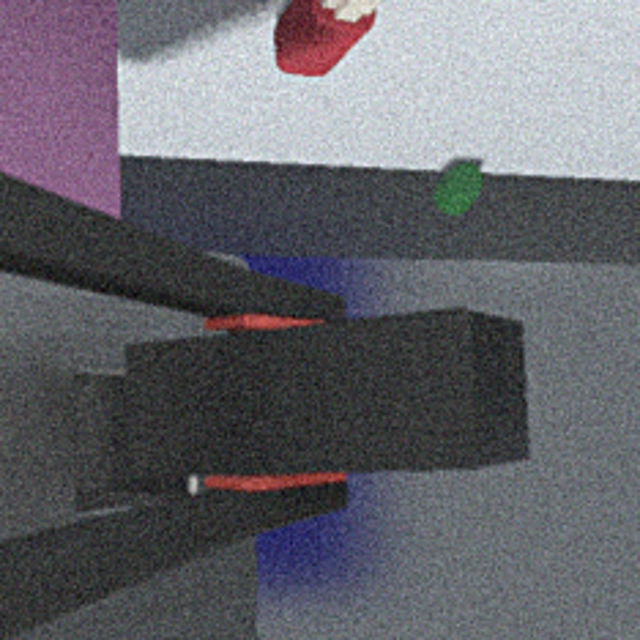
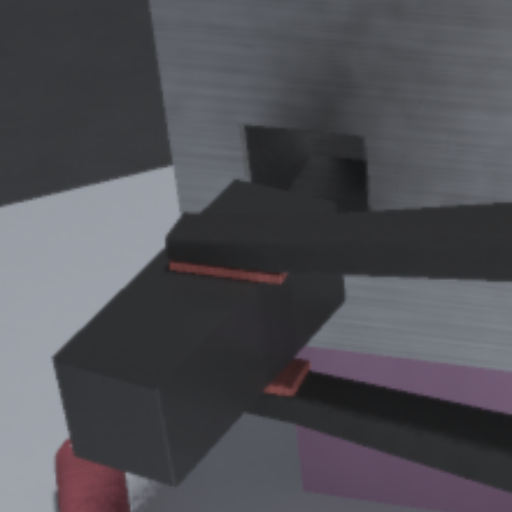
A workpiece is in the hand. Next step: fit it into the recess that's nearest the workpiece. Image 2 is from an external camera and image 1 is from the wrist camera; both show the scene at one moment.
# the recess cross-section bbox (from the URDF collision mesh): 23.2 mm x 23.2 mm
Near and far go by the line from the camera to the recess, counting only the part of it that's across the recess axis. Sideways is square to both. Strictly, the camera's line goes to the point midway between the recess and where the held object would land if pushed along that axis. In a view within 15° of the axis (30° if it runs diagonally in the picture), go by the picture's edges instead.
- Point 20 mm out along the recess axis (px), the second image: (270, 244)
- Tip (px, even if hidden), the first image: (172, 410)
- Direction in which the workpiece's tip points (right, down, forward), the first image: [-0.90, 0.06, 0.44]
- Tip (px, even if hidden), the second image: (292, 238)
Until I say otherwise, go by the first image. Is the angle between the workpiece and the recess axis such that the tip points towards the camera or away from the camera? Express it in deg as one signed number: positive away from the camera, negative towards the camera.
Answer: -11
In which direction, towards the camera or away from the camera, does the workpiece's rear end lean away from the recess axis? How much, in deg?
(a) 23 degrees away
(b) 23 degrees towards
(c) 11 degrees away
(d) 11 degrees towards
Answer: c
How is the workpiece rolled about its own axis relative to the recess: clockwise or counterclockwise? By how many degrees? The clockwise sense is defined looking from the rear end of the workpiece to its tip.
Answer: Clockwise, 1 degree
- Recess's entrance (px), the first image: (139, 439)
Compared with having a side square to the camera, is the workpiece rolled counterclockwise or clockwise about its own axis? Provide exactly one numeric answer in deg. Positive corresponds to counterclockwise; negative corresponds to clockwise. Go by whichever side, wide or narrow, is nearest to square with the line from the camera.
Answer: -2
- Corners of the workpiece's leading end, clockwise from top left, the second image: (238, 179), (335, 202), (345, 296), (251, 273)
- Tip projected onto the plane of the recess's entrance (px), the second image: (308, 213)
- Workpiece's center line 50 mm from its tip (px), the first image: (436, 393)
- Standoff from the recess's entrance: 9.2 mm
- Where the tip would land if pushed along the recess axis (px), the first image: (139, 410)
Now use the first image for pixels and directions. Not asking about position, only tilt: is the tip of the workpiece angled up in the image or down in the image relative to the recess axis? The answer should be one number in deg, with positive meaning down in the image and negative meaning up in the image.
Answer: +3
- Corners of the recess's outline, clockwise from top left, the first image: (77, 373), (191, 374), (193, 498), (80, 512)
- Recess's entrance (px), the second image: (307, 189)
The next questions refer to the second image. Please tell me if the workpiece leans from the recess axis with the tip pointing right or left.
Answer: Right
